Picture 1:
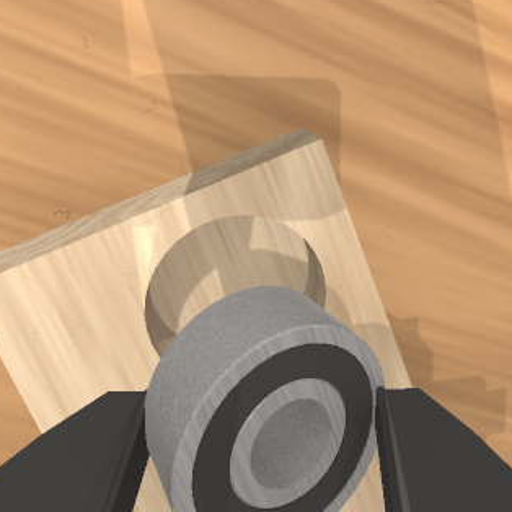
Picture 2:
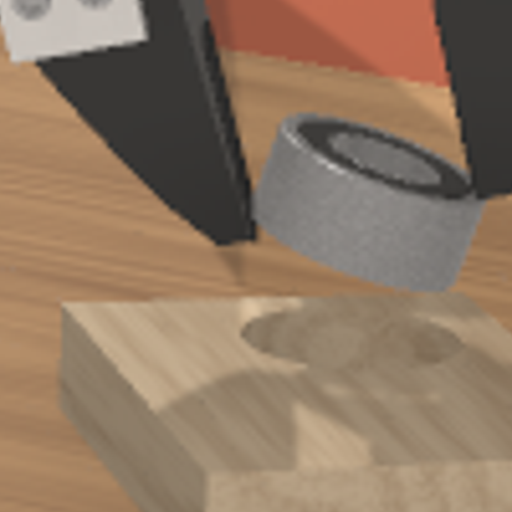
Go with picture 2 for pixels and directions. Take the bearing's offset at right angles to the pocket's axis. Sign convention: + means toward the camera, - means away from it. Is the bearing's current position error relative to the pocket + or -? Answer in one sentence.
The error is +.

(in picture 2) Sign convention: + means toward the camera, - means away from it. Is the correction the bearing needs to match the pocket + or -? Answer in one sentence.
The correction is -.

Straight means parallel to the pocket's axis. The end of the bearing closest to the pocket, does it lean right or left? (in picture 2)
It leans left.

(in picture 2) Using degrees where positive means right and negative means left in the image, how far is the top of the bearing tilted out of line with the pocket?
16.7°
